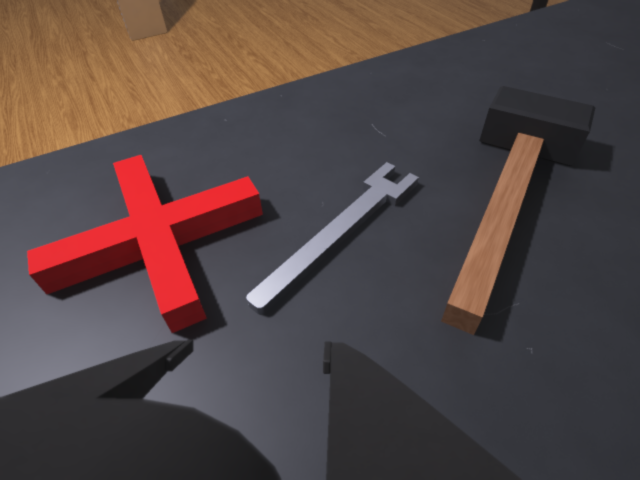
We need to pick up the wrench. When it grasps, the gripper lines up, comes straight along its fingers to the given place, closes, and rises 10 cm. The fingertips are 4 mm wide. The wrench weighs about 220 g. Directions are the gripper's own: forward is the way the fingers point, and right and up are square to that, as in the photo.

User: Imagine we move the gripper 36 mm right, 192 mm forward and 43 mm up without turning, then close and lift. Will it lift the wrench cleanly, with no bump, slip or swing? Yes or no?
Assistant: No
